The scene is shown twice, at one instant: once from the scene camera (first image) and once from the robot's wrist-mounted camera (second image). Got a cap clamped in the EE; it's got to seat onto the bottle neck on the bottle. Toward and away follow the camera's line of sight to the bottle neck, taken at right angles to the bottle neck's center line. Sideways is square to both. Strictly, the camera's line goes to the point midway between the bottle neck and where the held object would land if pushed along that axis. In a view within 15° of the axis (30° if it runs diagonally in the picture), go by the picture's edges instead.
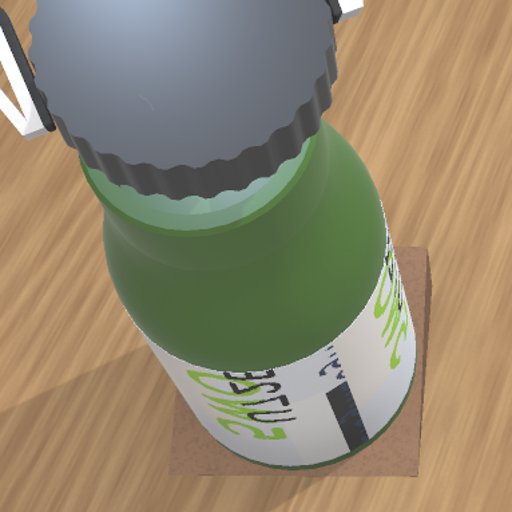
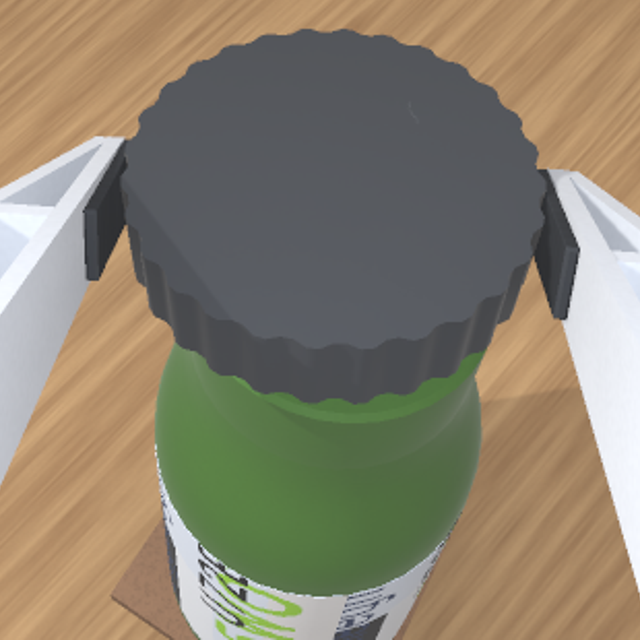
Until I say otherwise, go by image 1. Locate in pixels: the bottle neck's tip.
(196, 124)
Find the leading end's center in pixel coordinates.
(192, 67)
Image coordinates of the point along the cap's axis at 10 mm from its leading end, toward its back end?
(182, 38)
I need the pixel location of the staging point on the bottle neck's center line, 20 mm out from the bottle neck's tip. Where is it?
(171, 68)
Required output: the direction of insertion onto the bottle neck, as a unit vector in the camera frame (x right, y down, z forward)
[0.03, 0.33, 0.94]
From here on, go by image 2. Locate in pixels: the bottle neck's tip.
(343, 273)
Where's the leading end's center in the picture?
(327, 225)
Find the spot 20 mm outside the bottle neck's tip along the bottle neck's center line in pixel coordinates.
(358, 189)
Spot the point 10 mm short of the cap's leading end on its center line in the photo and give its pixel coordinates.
(331, 175)
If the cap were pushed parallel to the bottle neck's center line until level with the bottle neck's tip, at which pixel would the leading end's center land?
(319, 283)
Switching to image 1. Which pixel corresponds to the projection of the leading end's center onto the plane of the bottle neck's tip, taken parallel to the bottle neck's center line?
(209, 107)
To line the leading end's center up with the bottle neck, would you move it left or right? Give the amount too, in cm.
0.3 cm left
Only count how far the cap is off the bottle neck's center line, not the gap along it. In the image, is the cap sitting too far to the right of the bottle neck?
Yes
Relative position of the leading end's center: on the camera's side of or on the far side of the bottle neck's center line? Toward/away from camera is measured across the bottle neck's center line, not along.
Far side
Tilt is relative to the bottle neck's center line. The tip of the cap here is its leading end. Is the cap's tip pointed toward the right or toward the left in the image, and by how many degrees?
Toward the left, 3°
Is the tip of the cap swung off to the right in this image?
No.
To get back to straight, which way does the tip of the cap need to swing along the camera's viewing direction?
Toward the camera
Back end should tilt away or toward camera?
away
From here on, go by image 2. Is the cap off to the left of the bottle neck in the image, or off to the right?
It's off to the left.
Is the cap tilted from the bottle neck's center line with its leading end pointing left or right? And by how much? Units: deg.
3° right
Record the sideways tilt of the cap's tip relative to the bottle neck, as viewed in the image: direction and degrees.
Right, 3°
